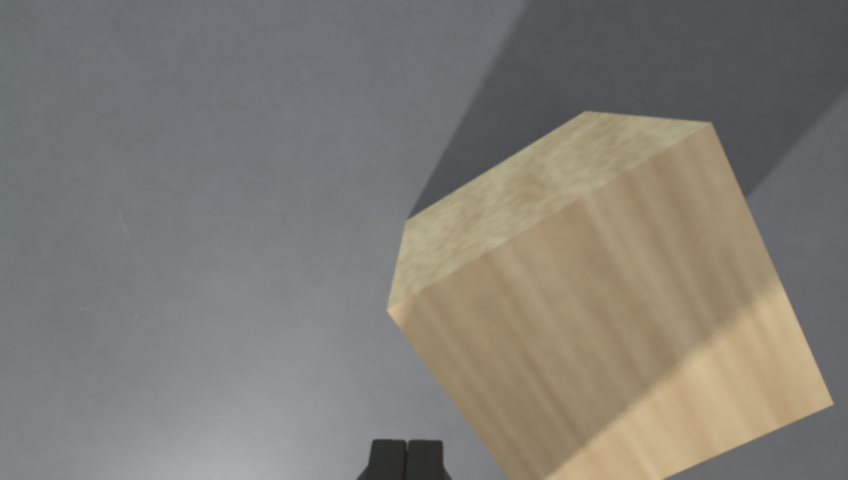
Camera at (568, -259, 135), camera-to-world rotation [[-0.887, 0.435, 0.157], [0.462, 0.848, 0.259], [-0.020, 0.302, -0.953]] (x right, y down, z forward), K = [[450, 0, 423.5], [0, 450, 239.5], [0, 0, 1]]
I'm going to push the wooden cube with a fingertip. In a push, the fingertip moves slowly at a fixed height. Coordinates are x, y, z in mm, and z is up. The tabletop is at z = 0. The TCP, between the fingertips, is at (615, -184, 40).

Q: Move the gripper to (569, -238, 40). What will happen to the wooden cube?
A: It slides, and turns clockwise by about 35° (seen from above).

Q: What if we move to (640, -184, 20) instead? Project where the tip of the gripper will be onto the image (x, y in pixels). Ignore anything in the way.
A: (338, 432)

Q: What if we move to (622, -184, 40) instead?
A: (381, 460)
